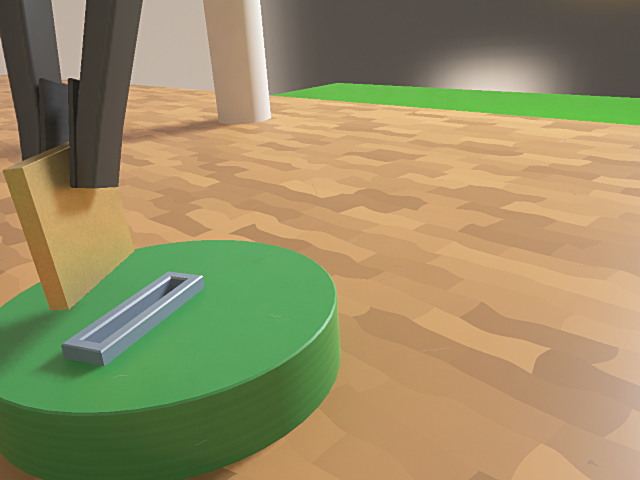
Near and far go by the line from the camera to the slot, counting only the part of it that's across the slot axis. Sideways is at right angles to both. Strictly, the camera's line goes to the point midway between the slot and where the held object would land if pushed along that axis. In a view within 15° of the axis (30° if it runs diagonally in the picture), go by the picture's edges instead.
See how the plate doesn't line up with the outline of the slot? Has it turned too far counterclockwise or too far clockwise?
counterclockwise

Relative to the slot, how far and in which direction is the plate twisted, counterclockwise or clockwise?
It's twisted 13° counterclockwise.

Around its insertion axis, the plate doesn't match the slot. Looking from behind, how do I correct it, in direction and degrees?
Clockwise by 13°

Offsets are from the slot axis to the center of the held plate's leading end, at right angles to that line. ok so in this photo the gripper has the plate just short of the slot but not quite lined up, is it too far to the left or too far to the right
too far to the left

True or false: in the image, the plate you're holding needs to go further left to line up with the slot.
False

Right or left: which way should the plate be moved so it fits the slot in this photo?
right

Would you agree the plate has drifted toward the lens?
No

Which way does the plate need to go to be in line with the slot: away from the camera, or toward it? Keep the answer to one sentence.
It needs to go toward the camera.

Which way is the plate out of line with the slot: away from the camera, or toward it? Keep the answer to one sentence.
It is out of line away from the camera.

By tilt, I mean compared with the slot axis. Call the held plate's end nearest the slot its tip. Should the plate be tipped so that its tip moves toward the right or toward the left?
Its tip should move toward the left.

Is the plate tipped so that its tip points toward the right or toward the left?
Its tip points toward the right.
